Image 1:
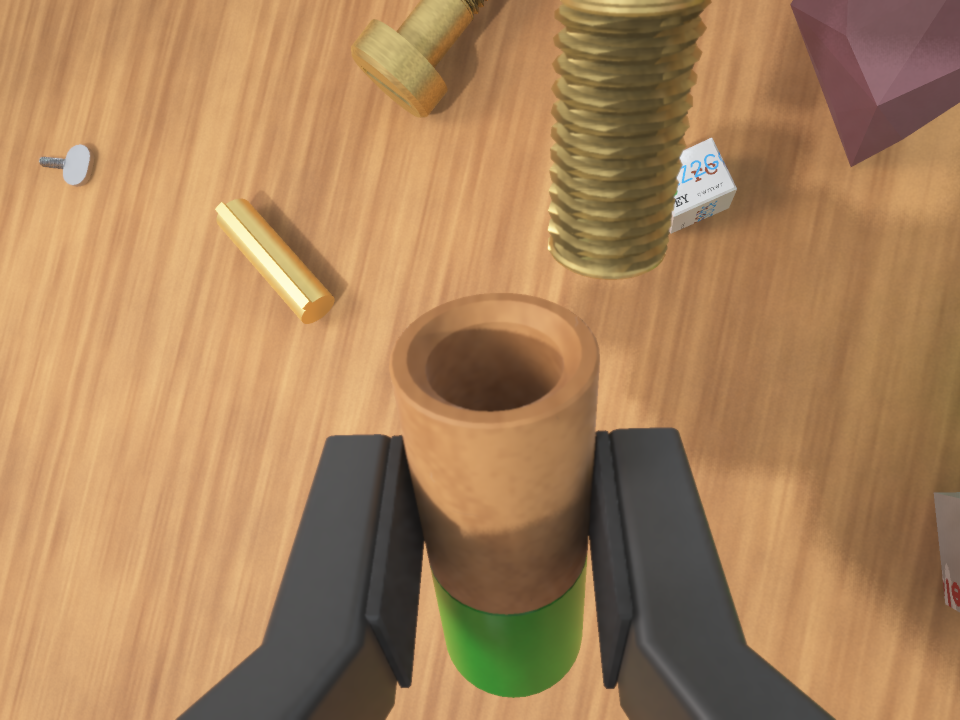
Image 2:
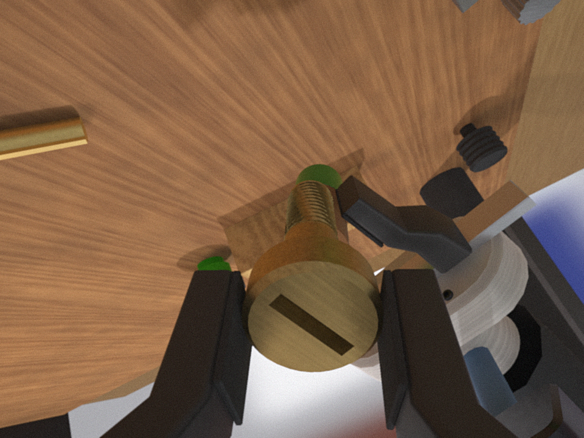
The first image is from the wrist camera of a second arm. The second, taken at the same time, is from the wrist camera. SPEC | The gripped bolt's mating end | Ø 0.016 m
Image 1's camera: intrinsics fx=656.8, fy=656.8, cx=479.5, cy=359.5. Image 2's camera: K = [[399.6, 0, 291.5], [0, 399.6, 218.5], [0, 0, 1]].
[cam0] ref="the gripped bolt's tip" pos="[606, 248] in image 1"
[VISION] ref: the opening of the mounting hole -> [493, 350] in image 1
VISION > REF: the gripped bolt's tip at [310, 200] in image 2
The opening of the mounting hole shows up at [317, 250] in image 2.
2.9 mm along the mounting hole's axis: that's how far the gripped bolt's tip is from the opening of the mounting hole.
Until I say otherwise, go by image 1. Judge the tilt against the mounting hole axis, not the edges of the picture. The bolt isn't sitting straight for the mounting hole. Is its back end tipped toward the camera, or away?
Toward

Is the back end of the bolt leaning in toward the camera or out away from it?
toward

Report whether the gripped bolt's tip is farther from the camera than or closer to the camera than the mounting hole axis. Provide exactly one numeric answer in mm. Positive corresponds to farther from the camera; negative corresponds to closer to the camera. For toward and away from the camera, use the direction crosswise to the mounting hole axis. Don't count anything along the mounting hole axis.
+18

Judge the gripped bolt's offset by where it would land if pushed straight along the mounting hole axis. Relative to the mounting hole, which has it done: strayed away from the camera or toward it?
away

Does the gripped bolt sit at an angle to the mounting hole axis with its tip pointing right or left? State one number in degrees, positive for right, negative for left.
-2

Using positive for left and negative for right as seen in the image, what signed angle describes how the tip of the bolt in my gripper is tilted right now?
2°
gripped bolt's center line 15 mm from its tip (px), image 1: [617, 140]
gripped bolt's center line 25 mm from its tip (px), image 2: [310, 234]
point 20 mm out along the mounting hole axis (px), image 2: [316, 281]
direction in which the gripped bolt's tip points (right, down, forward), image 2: [0.03, -0.45, 0.89]
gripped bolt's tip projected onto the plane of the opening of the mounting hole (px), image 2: [310, 196]
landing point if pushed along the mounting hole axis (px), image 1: [605, 267]

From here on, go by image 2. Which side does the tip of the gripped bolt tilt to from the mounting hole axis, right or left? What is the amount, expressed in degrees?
2° left

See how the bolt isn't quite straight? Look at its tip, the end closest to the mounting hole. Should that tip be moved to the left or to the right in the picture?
Right
